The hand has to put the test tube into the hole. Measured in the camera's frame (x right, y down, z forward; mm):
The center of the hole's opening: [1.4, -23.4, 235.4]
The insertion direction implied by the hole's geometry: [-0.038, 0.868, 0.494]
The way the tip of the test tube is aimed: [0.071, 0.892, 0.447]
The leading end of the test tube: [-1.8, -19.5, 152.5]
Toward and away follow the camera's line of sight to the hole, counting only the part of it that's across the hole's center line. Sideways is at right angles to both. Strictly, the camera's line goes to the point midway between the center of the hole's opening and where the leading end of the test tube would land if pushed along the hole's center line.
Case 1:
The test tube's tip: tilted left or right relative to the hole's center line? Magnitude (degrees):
right, 6°
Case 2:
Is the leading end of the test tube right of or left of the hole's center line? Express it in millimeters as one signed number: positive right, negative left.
-3
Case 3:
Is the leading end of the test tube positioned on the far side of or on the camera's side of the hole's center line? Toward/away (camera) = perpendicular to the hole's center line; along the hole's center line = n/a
camera's side
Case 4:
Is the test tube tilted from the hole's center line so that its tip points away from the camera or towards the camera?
towards
